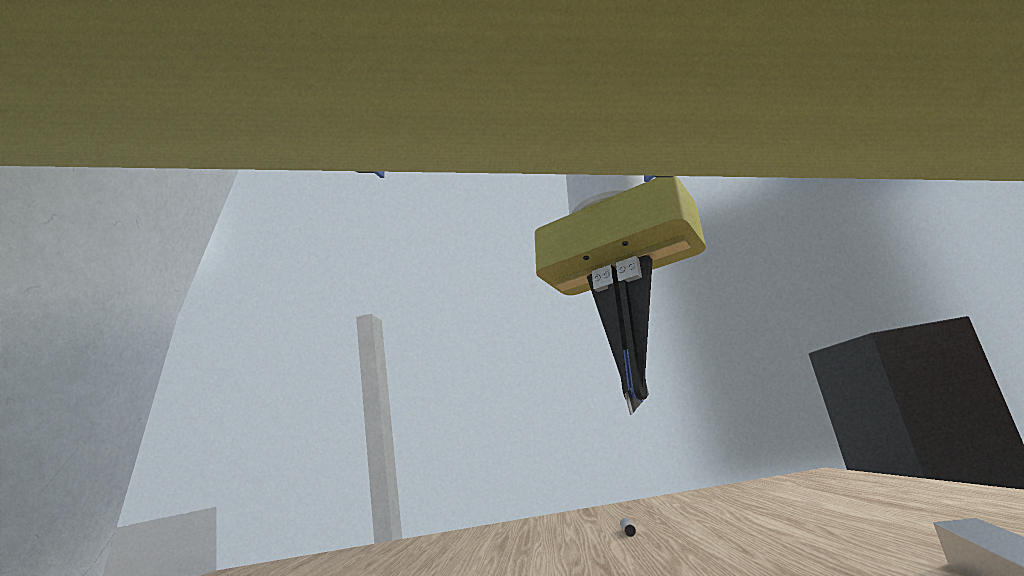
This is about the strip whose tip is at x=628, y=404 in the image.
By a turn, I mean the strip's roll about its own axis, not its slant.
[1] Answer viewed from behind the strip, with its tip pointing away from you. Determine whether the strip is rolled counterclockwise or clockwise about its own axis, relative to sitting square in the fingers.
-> Counterclockwise
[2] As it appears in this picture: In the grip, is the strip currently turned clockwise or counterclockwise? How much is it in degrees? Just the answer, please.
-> Clockwise, 5°
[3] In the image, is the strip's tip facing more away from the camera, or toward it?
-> Toward
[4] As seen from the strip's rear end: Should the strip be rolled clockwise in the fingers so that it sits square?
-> Yes
